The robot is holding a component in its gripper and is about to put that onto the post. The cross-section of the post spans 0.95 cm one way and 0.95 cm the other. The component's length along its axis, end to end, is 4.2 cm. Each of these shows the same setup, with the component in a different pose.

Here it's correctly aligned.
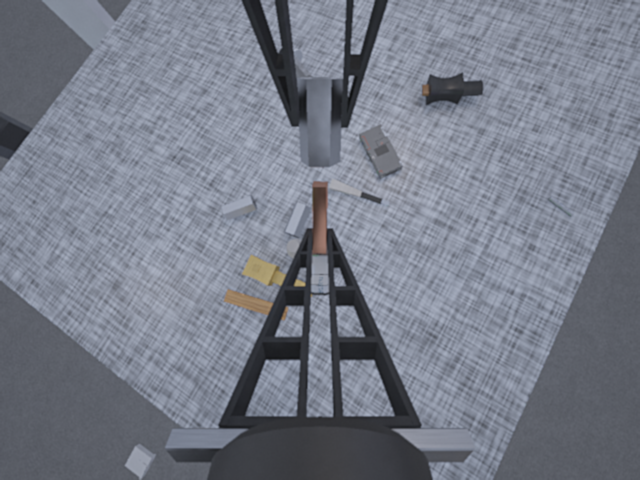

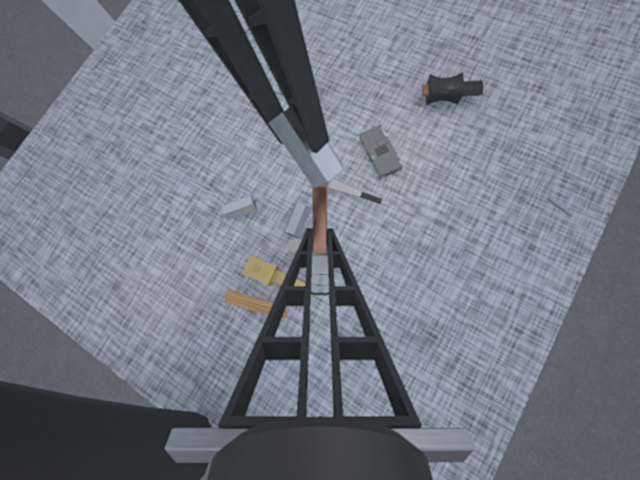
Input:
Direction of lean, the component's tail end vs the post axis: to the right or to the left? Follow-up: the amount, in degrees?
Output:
33° left

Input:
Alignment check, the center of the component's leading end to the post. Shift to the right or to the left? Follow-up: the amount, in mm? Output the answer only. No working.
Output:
4.7 mm left

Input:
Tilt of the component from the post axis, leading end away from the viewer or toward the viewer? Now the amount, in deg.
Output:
3° toward

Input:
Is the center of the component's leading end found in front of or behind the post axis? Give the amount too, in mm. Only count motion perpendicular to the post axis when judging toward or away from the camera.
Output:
1.5 mm in front
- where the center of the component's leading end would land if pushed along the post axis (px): (327, 185)
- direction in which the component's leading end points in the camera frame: [0.55, 0.73, 0.41]
